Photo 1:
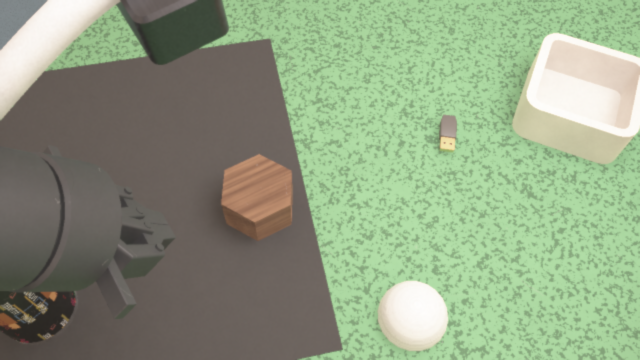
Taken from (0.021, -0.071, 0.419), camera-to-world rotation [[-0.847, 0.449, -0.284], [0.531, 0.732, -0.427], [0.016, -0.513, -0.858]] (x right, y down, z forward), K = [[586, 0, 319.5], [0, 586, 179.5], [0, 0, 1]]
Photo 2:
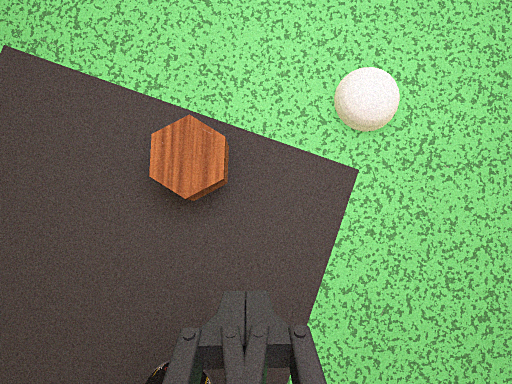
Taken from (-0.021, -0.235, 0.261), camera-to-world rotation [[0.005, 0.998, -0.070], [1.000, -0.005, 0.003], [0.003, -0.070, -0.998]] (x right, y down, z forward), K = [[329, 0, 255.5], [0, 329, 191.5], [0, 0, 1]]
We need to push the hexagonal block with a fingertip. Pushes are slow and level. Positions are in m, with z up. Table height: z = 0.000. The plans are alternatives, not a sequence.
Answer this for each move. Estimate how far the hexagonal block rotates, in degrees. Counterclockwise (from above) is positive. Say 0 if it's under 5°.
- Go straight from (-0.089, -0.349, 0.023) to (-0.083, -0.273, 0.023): -49
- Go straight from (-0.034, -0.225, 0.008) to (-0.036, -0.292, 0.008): -24
